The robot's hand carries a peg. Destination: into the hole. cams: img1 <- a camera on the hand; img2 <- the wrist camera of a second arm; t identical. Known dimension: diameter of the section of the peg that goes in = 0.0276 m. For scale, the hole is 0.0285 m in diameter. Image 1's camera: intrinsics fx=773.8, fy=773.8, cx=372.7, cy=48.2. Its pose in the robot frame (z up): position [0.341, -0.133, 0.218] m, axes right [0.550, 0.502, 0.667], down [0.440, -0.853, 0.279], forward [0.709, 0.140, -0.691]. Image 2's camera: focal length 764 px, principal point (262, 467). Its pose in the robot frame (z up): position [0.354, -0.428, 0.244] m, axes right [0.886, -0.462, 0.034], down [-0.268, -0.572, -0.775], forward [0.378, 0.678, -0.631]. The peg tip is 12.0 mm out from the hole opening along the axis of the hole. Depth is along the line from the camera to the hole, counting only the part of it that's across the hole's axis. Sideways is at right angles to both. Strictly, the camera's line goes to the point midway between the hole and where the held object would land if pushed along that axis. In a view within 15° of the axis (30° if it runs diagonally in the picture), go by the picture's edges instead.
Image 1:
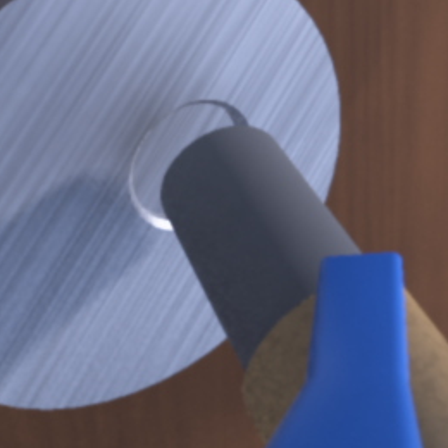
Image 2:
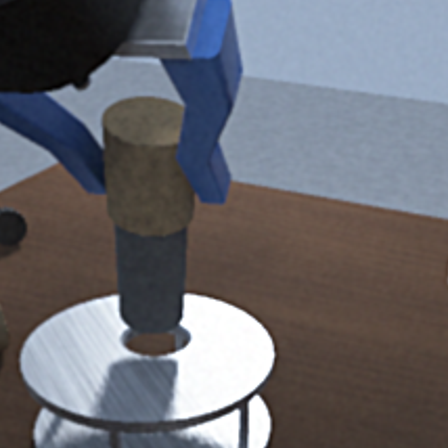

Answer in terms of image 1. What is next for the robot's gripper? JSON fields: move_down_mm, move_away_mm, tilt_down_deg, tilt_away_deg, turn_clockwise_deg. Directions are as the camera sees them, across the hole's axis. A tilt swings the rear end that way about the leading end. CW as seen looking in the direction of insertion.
{"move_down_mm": 1.2, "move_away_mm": 1.0, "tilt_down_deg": -14, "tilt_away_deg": 0, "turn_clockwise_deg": 0}
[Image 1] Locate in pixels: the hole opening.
(194, 165)
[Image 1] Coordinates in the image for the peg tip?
(223, 180)
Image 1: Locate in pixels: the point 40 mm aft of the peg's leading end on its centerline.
(306, 311)
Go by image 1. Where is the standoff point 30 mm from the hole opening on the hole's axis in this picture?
(271, 223)
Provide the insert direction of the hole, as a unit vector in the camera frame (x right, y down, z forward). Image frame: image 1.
[-0.67, -0.28, 0.69]
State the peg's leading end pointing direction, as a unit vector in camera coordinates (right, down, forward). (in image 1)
[-0.51, -0.46, 0.73]
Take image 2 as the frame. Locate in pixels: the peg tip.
(151, 311)
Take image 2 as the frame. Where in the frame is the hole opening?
(156, 337)
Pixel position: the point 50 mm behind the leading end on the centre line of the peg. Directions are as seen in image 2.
(150, 208)
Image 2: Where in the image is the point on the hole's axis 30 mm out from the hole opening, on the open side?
(152, 272)
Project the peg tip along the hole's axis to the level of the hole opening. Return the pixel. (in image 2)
(153, 336)
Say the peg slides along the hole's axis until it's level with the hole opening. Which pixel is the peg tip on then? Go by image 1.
(195, 158)
